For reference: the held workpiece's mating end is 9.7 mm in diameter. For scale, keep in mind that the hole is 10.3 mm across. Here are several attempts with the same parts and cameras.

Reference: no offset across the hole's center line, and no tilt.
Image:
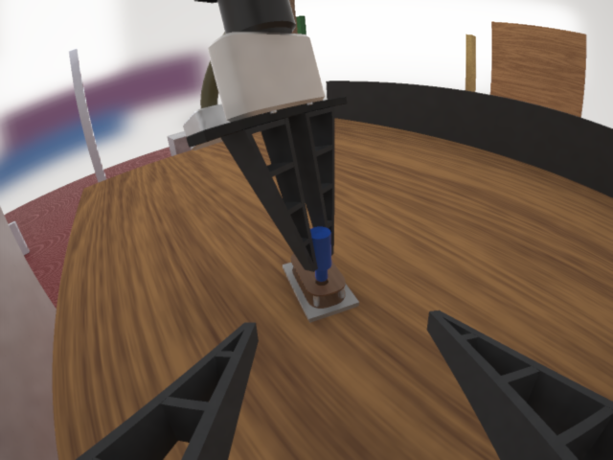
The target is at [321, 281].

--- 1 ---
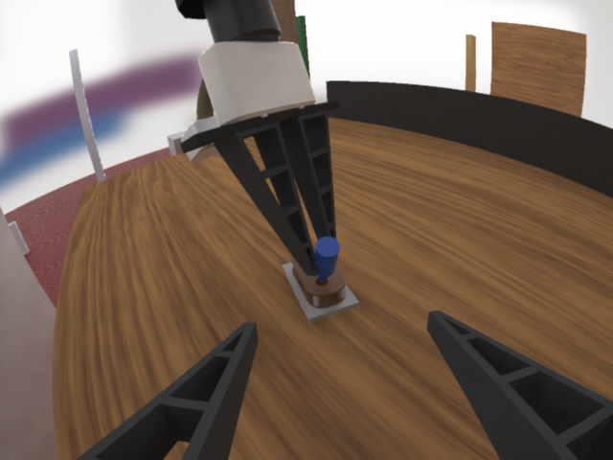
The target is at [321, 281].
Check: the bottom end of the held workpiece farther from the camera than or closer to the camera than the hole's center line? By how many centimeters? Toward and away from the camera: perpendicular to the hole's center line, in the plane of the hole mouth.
Farther, 0.28 cm
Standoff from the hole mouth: 0.39 cm

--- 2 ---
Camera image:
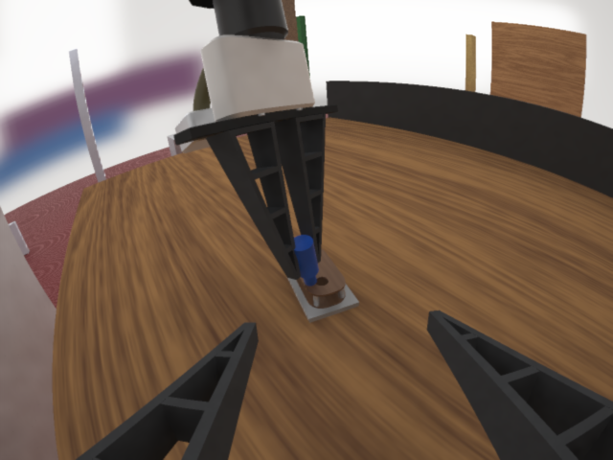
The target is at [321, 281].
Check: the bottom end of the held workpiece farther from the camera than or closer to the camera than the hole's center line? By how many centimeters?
Closer, 0.17 cm
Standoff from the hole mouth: 0.19 cm

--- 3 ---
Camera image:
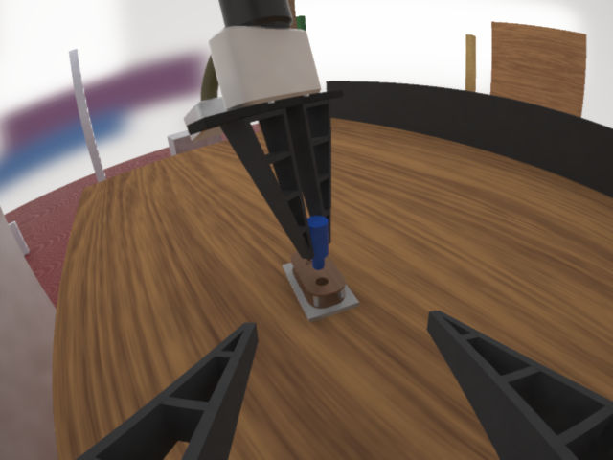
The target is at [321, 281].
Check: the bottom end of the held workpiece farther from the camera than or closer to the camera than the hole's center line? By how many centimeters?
Farther, 0.82 cm
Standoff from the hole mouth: 0.86 cm

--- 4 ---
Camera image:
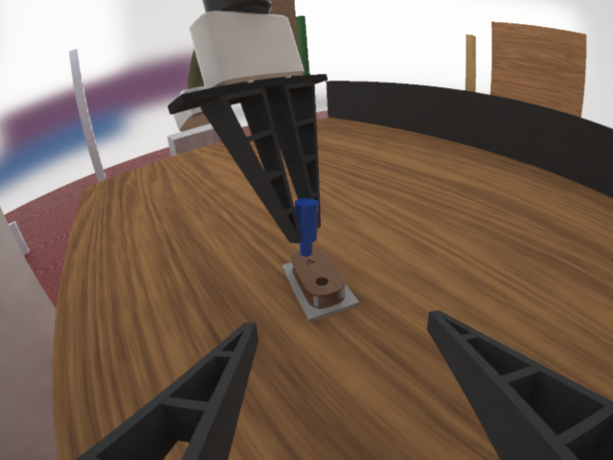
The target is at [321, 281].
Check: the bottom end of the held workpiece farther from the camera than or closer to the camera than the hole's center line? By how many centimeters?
Farther, 0.63 cm
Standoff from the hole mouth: 2.33 cm

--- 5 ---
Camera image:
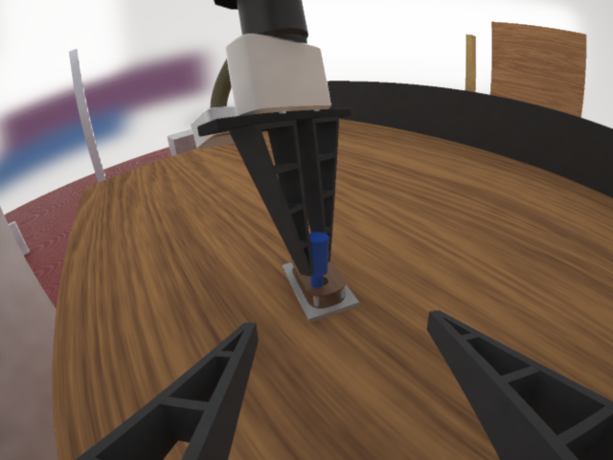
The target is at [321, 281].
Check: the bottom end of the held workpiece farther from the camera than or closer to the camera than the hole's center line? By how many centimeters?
Closer, 0.44 cm
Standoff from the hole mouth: 0.07 cm

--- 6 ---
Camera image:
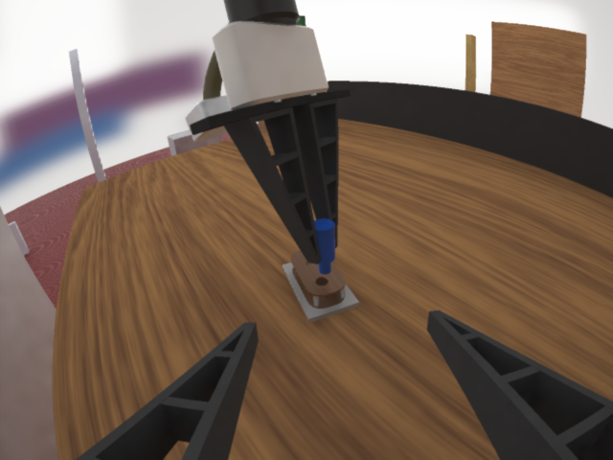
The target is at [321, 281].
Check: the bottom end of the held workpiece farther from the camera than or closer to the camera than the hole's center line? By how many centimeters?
Farther, 0.10 cm
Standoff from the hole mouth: 0.95 cm
